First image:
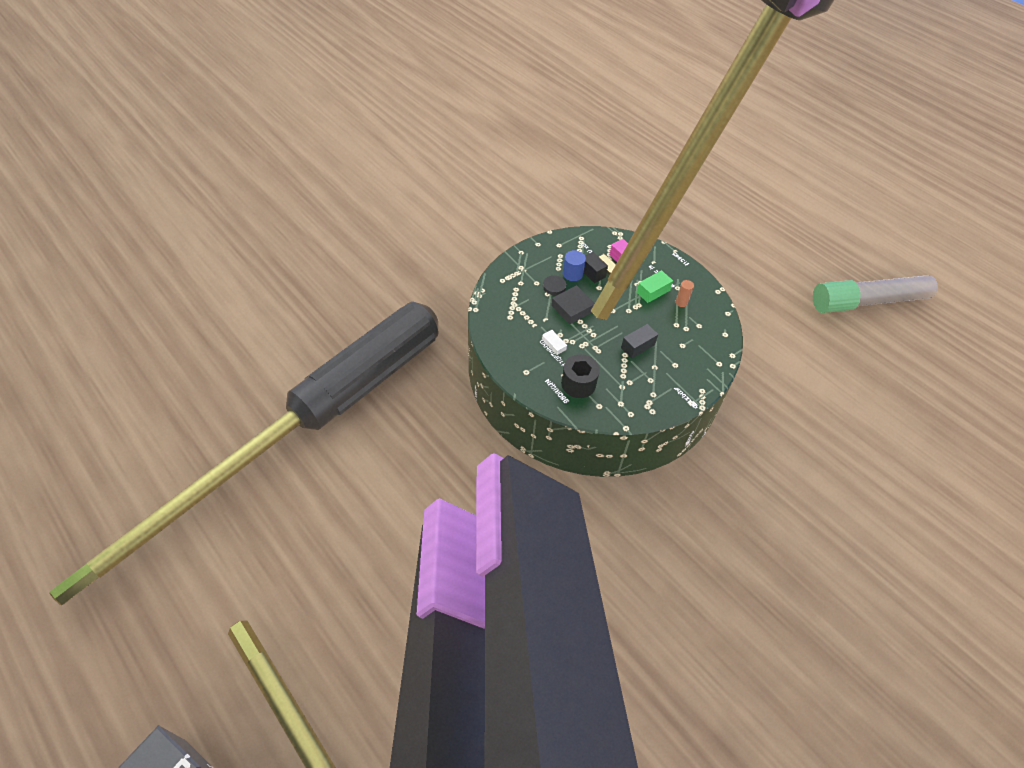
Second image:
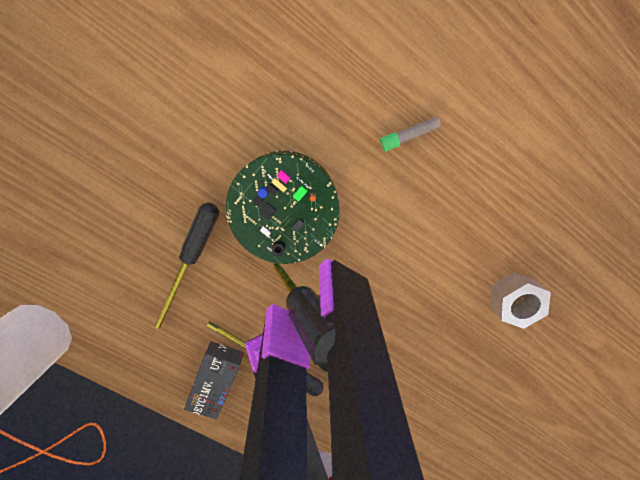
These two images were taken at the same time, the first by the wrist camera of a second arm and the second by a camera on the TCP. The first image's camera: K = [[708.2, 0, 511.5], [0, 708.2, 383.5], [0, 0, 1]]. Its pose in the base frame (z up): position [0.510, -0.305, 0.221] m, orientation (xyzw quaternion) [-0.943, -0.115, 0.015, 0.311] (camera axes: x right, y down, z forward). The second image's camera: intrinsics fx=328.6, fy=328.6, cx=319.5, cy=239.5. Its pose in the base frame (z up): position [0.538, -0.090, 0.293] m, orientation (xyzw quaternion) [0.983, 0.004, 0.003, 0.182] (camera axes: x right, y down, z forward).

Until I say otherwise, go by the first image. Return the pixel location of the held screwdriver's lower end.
[599, 313]
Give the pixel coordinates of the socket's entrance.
[581, 368]
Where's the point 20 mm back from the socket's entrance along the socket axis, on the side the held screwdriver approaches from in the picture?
[591, 319]
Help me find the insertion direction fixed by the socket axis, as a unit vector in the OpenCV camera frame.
[-0.04, 0.59, 0.81]
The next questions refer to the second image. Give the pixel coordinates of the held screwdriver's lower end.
[276, 266]
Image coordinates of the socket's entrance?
[278, 249]
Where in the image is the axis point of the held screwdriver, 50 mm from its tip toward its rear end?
[290, 286]
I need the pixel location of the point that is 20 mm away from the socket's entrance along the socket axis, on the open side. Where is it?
[274, 261]
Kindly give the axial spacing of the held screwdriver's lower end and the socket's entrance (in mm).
24.4 mm
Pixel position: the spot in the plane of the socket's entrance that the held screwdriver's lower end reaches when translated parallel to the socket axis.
[280, 251]
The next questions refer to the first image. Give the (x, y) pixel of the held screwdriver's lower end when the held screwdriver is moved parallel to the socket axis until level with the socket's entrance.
[586, 374]
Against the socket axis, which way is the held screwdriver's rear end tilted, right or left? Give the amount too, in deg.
Right, 16 degrees
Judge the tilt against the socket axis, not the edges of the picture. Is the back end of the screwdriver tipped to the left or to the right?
right
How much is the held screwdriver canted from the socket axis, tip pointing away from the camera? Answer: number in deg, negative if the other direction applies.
-13
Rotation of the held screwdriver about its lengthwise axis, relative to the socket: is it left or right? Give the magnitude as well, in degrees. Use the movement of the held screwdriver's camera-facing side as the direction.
Left, 1 degree
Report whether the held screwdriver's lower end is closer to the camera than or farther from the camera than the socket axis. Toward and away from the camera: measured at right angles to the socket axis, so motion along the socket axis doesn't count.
Closer
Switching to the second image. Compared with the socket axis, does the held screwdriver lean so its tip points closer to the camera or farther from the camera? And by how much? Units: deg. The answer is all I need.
Farther, 17 degrees
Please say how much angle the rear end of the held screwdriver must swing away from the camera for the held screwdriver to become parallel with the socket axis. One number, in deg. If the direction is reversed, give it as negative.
17
